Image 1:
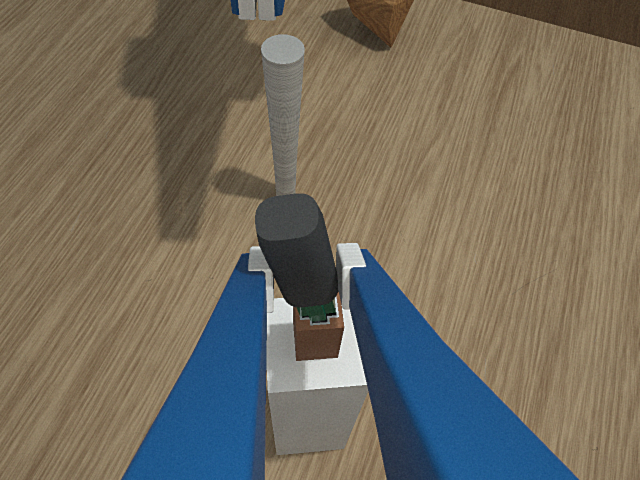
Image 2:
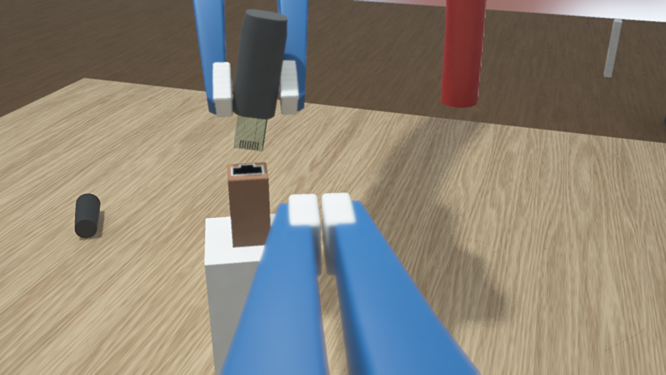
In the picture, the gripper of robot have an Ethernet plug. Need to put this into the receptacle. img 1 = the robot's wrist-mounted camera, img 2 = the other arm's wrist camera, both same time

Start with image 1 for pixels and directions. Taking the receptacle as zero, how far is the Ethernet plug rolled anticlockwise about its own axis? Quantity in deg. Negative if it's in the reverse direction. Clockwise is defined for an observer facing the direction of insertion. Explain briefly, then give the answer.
Across its leading end, its midline runs from (299, 307) to (335, 303)
Matched to the receptacle, that would run from (299, 307) to (335, 302)
So it's rolled about 2° clockwise
So: -2
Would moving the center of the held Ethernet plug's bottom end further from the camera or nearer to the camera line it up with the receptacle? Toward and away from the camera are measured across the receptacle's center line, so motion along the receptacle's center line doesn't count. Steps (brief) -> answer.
Image 1: leading end at (317, 305), receptacle at (318, 307)
Image 2: leading end at (248, 146), receptacle at (247, 170)
Let g be the gap along the axis, d the offset away from image 1's camera, and s the offset to the right in image 1
s ≈ -0.3 mm
In image 1 it looks 0.6 mm out along the axis: 0.41 g + 0.91 d = 0.6
In image 2 it looks 9.5 mm out along the axis: 0.91 g - 0.42 d + 0.07 s = 9.5
Solving: g = 8.9 mm, d = -3.4 mm
So: further
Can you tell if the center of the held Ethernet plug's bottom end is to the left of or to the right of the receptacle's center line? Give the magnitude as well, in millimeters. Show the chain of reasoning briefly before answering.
Leading end at (317, 305), receptacle at (318, 307)
Gap along the axis ≈ 9.0 mm
Pushed straight in, it lands at (316, 316)
Its miss has a component of 1.0 px to the left
Scale that way ≈ 2.94 px/mm
Offset = 1.0 / 2.94 = 0.3 mm
So: left, 0.3 mm
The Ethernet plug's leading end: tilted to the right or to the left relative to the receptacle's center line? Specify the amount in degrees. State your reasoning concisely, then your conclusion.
Leading end at (317, 305)
50 mm back along its center line: (289, 224)
If it were straight, that would be at (325, 221)
The difference has a component of 35.5 px to the left
At about 4.06 px/mm, that's 35.5 / 4.06 = 8.7 mm
Its back end leans asin(8.7 / 50) = 10° that way, so its leading end points to the right
So: right, 10°
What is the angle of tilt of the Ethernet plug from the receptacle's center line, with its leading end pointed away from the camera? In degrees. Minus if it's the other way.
1
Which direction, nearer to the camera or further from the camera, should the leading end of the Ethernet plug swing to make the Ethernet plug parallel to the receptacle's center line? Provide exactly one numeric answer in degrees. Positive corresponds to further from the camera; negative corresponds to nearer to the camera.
-1
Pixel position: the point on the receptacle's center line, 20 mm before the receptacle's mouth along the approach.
(320, 281)
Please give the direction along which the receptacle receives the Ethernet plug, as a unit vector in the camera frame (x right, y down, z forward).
[-0.04, 0.52, 0.86]
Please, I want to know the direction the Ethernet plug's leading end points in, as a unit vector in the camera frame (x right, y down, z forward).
[0.14, 0.50, 0.85]
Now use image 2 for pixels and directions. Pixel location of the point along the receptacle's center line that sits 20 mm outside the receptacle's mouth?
(244, 124)
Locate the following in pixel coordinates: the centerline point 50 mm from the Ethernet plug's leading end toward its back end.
(265, 24)
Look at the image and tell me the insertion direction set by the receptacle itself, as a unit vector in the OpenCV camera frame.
[-0.01, 0.89, 0.45]
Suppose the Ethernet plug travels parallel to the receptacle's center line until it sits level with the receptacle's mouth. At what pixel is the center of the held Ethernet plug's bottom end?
(249, 167)
